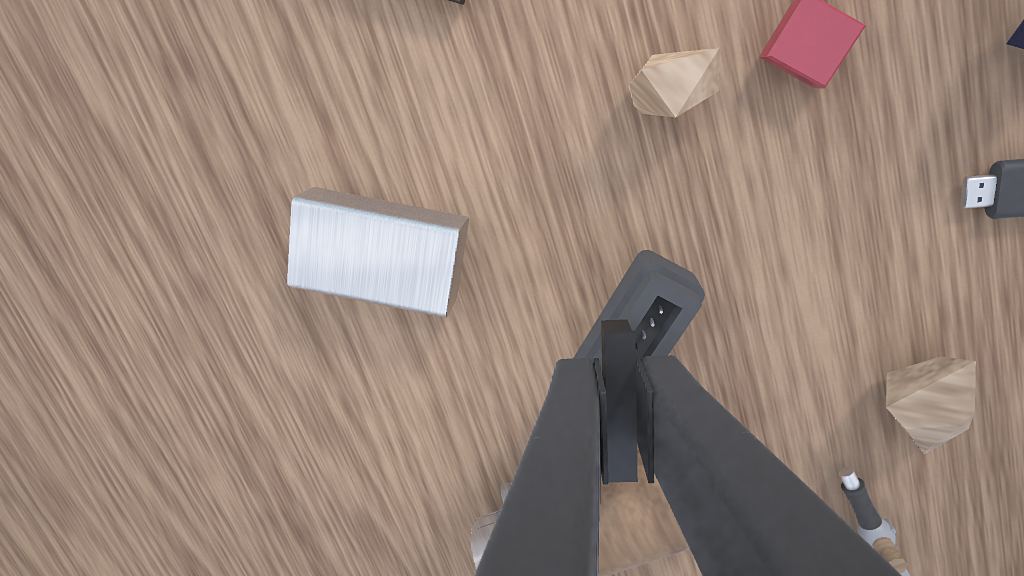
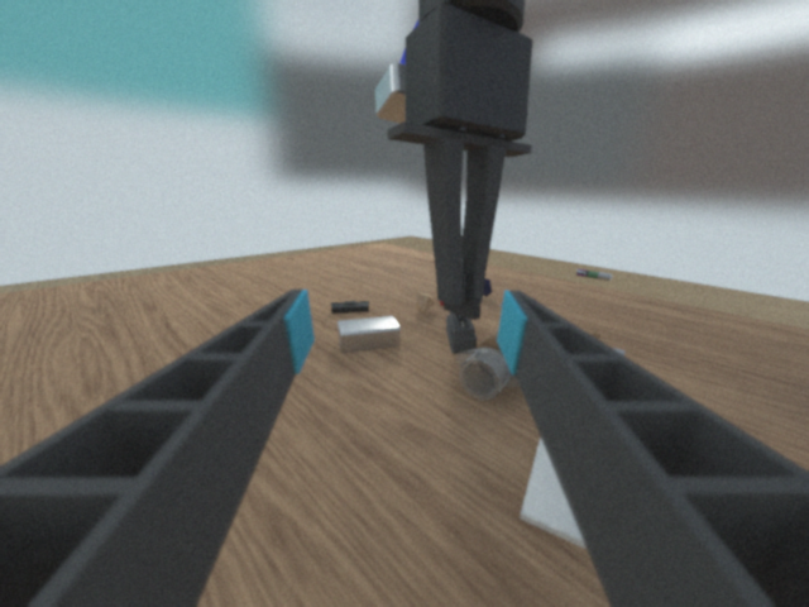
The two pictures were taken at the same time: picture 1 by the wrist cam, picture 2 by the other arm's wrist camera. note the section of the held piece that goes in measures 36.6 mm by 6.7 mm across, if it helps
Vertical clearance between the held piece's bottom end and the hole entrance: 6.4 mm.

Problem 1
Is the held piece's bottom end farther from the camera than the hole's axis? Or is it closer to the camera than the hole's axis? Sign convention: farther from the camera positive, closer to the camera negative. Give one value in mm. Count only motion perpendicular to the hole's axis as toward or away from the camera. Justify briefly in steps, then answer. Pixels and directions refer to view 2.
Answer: View 2: leading end at (461, 314), hole at (461, 318)
View 1: leading end at (615, 386), hole at (632, 358)
Let g be the gap along the axis, d the offset away from view 2's camera, and s the offset to the right in view 2
s ≈ -0.6 mm
In view 2 it looks 3.3 mm out along the axis: 0.93 g + 0.37 d = 3.3
In view 1 it looks -5.7 mm across the axis (right is positive): 0.77 d + 0.64 s = -5.7
Solving: g = 6.3 mm, d = -6.9 mm
=> -6.9
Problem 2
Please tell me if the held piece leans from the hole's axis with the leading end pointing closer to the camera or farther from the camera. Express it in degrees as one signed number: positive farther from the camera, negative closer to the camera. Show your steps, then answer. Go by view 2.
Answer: If it were straight, the held piece would be seen about 69° from end-on
It's seen about 75° from end-on
Its rear end leans 75 - 69 = 6° farther from the camera, so its leading end points closer to the camera
=> -6
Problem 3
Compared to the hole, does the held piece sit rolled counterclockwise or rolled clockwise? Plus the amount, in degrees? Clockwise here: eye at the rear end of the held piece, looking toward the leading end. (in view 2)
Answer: 31 degrees counterclockwise
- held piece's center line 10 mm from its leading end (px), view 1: (619, 402)
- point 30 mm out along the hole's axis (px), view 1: (644, 417)
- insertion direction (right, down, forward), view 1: [0.10, -0.33, 0.94]
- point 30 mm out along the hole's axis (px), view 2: (464, 282)
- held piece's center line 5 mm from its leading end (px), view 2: (461, 308)
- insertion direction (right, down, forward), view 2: [-0.02, 0.94, 0.34]
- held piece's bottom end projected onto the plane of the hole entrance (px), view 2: (460, 321)
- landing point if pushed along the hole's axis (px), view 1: (614, 375)
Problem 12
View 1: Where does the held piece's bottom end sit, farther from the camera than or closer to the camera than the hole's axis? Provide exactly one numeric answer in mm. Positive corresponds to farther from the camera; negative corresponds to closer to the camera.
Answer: 4.2
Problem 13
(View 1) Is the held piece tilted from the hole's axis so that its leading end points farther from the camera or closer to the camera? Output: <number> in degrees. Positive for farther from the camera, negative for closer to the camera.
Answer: 6
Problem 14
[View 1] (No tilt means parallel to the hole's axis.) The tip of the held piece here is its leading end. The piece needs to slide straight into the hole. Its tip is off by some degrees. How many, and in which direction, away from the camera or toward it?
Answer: 6 degrees, away from the camera.
